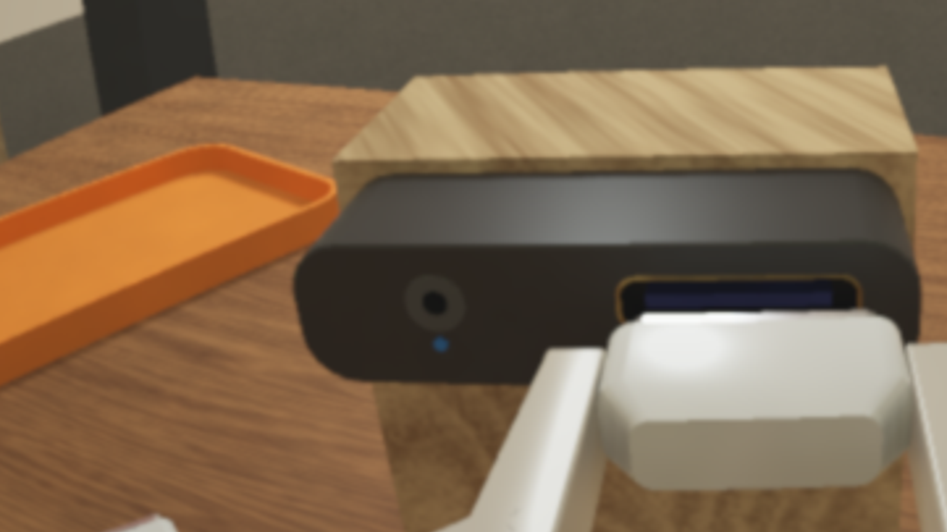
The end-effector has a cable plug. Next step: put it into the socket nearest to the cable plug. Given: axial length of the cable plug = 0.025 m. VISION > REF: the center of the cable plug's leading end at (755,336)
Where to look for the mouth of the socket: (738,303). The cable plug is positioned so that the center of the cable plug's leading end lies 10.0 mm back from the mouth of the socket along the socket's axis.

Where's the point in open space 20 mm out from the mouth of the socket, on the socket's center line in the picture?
(734,381)

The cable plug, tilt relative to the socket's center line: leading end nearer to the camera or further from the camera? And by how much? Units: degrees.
Nearer, 0.2°

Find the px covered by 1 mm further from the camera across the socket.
6.6

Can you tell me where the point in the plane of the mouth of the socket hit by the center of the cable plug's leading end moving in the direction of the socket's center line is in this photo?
(755,299)

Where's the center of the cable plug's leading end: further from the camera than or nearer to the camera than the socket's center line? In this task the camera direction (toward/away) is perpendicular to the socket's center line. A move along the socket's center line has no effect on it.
Nearer

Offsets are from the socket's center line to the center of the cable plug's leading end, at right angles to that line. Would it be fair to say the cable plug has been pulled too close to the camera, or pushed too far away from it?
pulled

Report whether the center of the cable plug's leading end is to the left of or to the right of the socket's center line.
Right

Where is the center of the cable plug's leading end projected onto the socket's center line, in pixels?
(736,340)

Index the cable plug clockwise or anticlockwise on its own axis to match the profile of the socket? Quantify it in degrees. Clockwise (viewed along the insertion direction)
Clockwise, 0.5°

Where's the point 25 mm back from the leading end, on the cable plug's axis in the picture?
(755,451)
